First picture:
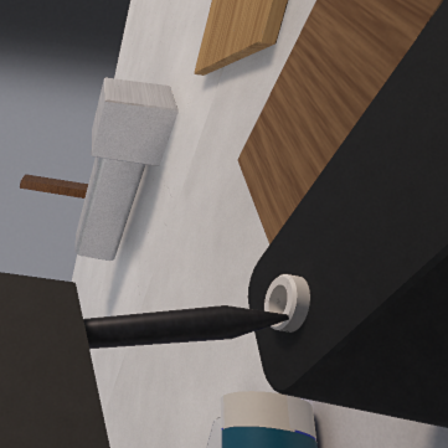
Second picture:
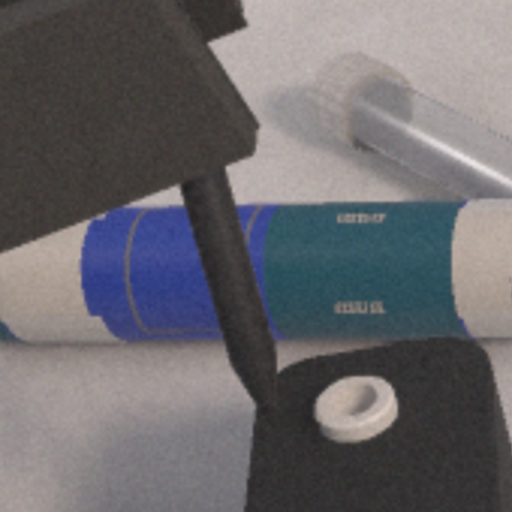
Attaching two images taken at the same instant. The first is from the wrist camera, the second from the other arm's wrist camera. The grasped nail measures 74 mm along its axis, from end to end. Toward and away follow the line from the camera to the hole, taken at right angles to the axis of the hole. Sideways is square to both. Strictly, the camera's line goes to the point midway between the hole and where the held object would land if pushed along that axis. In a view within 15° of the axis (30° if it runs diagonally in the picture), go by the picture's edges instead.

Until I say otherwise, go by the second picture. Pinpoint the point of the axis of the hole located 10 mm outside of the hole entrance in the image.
[329, 328]
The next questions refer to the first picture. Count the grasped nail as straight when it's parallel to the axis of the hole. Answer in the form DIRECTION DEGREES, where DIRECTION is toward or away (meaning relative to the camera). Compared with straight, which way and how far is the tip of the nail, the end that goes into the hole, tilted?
toward 17
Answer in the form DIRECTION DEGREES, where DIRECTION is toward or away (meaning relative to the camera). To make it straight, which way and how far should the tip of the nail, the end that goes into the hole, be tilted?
away 17
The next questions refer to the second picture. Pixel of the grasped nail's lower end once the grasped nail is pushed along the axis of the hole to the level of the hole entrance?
[279, 444]
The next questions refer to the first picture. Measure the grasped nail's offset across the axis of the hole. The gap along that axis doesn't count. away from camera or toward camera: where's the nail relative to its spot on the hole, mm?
toward camera, 9.2 mm
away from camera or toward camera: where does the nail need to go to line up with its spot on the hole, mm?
away from camera, 9.2 mm
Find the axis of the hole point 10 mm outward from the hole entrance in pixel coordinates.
[210, 289]
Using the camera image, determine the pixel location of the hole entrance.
[277, 301]
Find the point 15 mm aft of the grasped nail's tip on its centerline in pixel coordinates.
[170, 326]
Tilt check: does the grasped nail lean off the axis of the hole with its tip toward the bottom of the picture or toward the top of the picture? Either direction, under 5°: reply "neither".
Up
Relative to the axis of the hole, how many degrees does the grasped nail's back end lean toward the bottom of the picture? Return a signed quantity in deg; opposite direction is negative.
18
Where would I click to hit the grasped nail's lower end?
[288, 317]
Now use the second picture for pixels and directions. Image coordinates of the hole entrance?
[353, 399]
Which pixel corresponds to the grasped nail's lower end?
[272, 425]
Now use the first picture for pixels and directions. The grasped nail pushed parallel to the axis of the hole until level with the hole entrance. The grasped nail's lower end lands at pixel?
[309, 321]
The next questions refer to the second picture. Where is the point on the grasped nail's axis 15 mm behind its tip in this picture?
[233, 287]
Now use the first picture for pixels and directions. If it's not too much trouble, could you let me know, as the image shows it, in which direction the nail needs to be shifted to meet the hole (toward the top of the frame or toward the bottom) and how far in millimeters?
Toward the top of the frame, 2.0 mm
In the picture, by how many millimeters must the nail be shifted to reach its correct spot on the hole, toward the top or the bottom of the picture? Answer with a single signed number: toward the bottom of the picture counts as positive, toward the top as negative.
-2.0 mm
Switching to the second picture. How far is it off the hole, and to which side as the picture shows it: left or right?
8.8 mm to the left
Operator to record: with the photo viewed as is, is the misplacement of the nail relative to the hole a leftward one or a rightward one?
Leftward
